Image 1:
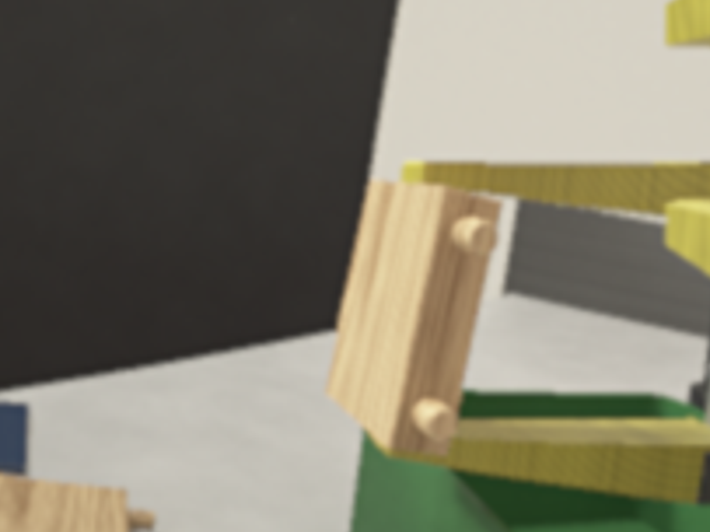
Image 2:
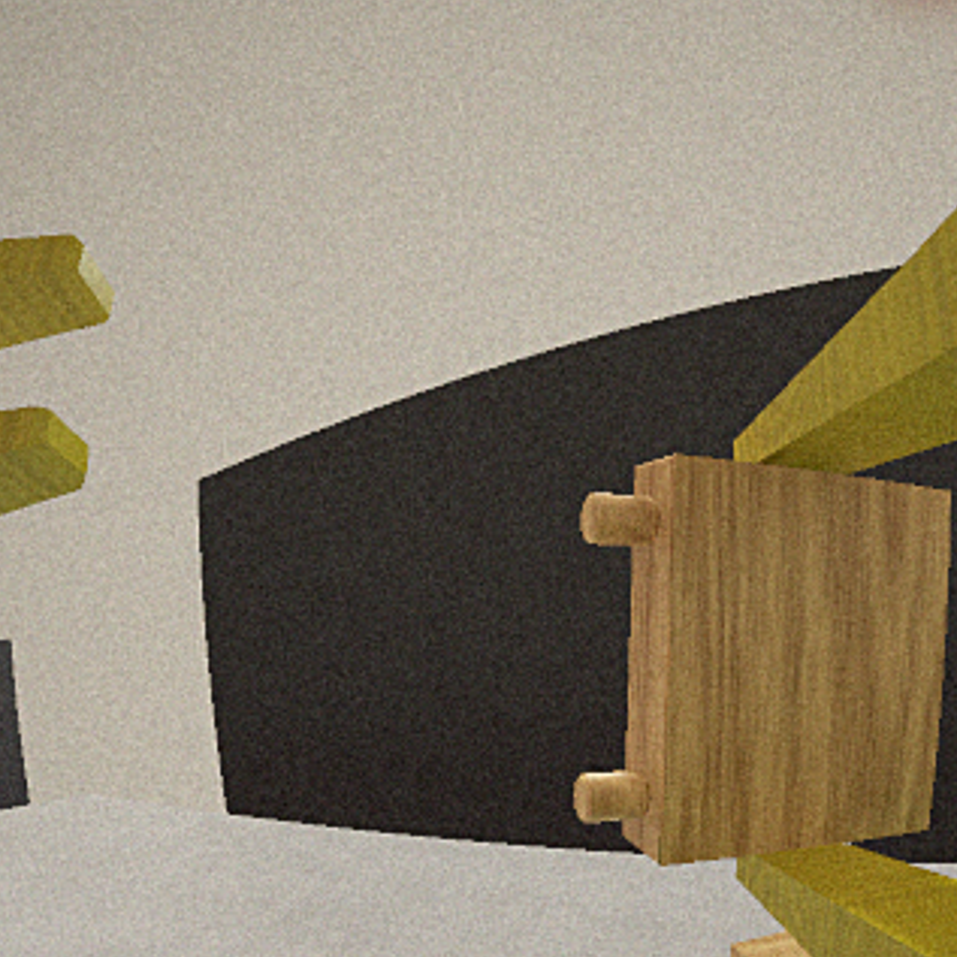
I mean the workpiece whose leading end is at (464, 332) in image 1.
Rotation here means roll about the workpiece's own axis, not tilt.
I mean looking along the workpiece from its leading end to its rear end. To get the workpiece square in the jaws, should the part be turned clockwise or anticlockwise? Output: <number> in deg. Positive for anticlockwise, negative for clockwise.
6
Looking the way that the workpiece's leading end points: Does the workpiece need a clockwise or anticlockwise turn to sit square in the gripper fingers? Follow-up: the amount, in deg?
6° clockwise
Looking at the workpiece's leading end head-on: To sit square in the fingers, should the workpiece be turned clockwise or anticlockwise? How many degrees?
6° anticlockwise
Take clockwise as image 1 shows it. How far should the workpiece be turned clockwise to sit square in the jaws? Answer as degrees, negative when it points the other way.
-6
